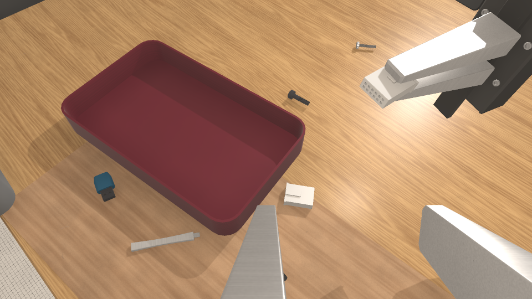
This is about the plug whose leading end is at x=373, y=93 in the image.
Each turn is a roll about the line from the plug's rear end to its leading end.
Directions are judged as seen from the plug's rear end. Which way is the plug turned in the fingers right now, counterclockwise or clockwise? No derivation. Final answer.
counterclockwise
